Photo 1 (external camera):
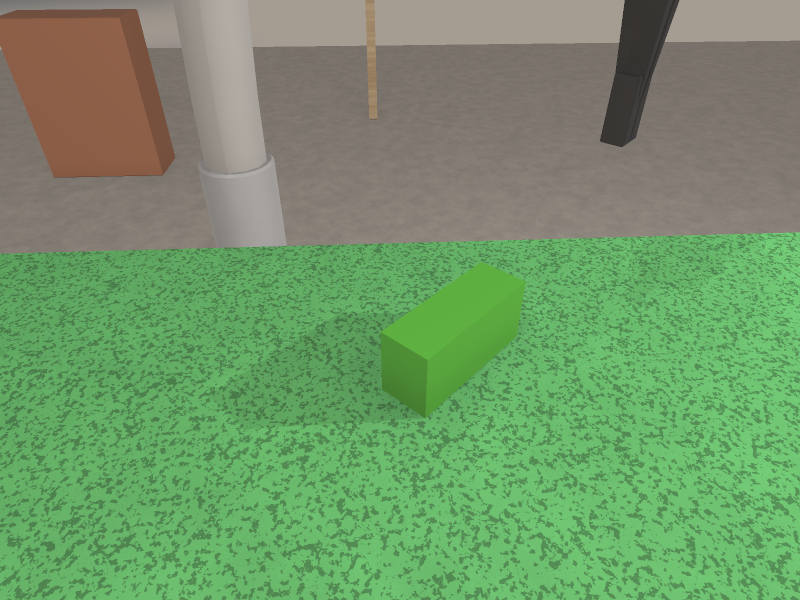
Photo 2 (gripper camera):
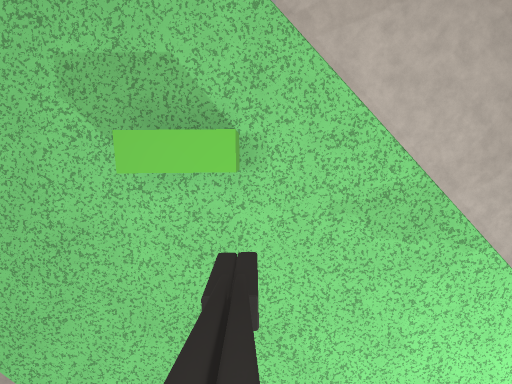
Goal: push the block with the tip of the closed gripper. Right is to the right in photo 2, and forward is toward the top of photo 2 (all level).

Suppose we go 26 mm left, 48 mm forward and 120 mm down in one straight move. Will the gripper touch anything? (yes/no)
yes
